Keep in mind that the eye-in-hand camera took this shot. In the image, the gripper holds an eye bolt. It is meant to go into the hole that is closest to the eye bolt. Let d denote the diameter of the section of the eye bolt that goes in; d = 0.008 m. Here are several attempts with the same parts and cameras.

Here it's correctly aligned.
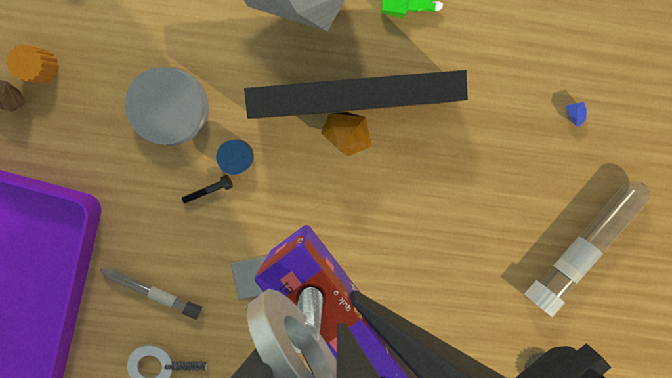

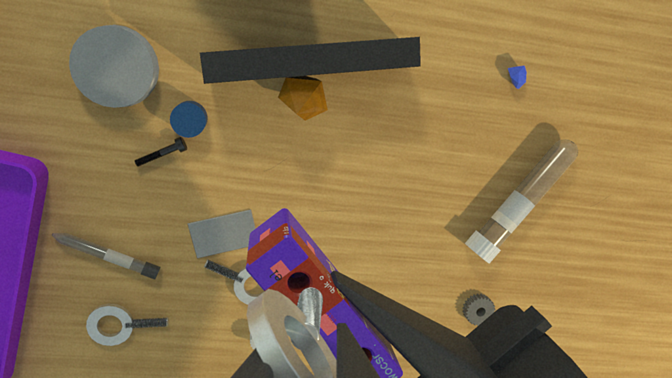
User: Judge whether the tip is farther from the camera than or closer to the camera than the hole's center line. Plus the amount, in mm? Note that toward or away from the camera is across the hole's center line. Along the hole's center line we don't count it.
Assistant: 1 mm closer
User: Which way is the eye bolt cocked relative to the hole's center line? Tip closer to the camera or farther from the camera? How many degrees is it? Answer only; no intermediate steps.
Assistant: 8 degrees farther
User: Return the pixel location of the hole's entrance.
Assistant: (298, 283)
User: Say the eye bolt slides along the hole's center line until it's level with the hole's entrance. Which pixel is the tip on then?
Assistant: (307, 279)

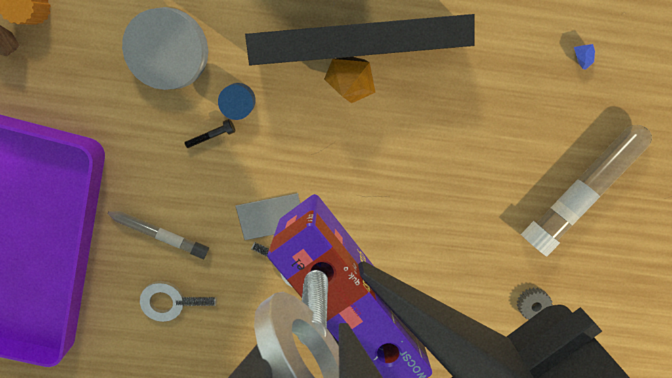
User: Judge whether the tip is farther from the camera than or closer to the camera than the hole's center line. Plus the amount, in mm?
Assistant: 1 mm closer
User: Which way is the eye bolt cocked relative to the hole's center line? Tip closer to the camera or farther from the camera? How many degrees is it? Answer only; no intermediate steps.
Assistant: 0 degrees
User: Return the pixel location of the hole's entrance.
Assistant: (322, 273)
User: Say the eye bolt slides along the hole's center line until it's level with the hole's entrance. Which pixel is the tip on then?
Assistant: (317, 269)

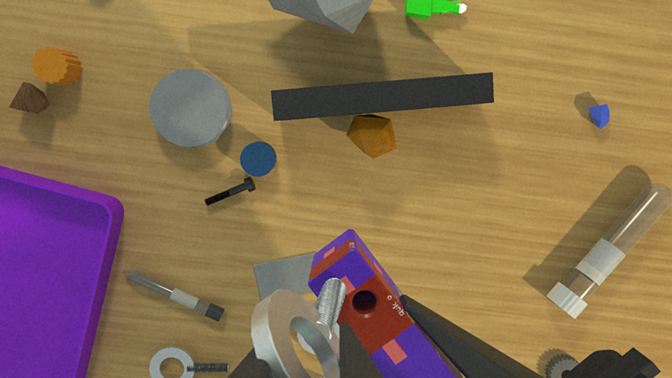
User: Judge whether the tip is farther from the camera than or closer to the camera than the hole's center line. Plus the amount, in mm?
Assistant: 6 mm closer
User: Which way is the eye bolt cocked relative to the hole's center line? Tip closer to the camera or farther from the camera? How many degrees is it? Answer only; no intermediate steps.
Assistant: 5 degrees closer
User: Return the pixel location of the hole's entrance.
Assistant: (364, 303)
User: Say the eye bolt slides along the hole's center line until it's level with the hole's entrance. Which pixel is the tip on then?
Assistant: (334, 288)

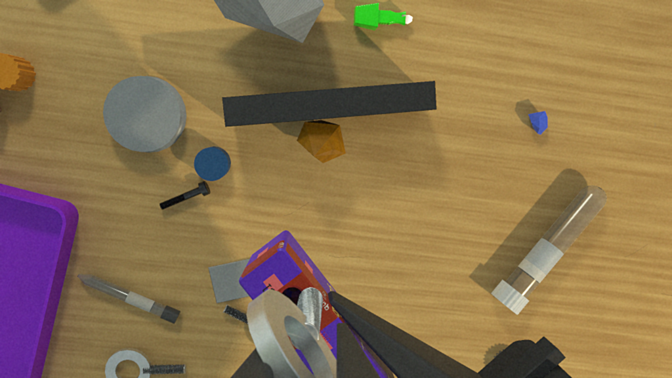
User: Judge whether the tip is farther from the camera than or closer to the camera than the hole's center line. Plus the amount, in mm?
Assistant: 5 mm closer
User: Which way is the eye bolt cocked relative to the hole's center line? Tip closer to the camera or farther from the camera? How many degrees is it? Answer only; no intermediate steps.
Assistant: 1 degree closer
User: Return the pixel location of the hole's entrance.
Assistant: (292, 299)
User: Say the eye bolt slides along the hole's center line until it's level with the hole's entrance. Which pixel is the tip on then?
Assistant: (311, 287)

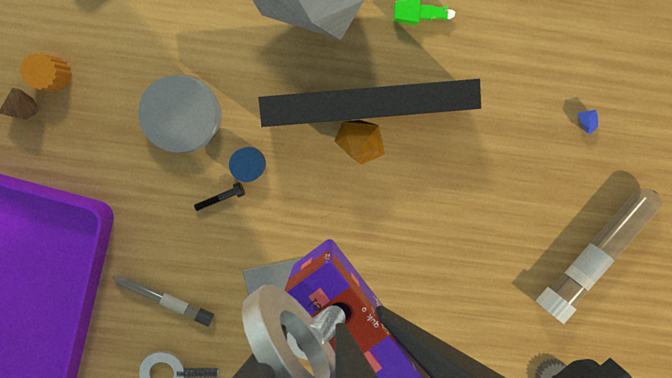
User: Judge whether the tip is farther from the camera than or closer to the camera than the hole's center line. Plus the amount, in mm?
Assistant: 0 mm
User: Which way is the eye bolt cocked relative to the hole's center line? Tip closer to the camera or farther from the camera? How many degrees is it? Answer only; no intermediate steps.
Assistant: 9 degrees farther
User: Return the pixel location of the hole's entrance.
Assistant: (339, 315)
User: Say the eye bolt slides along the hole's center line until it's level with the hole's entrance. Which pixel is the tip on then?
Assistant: (333, 315)

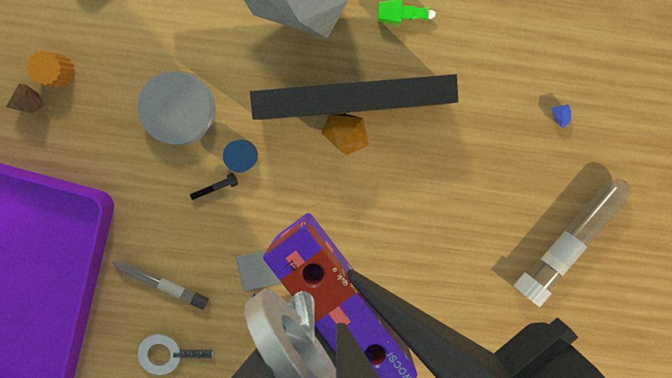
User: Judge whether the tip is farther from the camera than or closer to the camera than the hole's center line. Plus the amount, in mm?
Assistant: 3 mm farther
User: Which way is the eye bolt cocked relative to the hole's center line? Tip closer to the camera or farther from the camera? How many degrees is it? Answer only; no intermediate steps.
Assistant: 2 degrees farther
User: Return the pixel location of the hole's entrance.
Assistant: (312, 274)
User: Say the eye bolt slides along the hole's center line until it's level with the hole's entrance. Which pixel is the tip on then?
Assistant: (307, 282)
